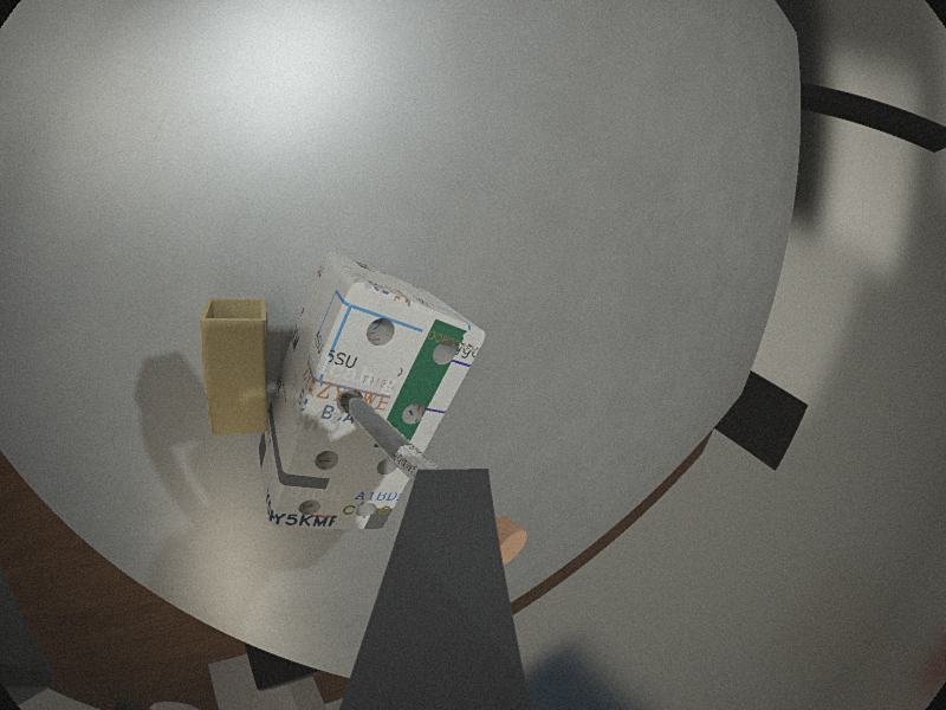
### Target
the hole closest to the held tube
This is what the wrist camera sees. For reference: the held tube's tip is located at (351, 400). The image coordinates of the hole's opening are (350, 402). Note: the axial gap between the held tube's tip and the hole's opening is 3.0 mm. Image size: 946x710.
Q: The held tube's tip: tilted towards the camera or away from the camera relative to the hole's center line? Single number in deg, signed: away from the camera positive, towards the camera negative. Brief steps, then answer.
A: Tip at (351, 400)
50 mm back along its center line: (416, 465)
If it were straight, that would be at (398, 491)
The difference has a component of 11.5 px towards the camera
At about 2.13 px/mm, that's 11.5 / 2.13 = 5.4 mm
Its tail end leans asin(5.4 / 50) = 6° that way, so its tip points away from the camera
Answer: 6
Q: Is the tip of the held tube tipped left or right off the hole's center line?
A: Left
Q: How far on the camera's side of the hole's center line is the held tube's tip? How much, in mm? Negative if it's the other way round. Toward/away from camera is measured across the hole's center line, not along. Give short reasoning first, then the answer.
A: Tip at (351, 400), hole at (350, 402)
Gap along the axis ≈ 3.0 mm
Pushed straight in, it lands at (349, 396)
Its miss has a component of 5.2 px towards the camera
Scale that way ≈ 2.0 px/mm
Offset = 5.2 / 2.0 = 2.6 mm
Answer: 2.6
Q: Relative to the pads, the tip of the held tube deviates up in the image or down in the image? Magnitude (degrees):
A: 1° down
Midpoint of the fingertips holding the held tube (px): (454, 492)
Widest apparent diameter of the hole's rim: 27 px
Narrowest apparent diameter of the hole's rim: 22 px
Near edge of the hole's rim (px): (345, 391)
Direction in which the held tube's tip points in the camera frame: [-0.63, -0.28, 0.72]
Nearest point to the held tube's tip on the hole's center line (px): (352, 406)
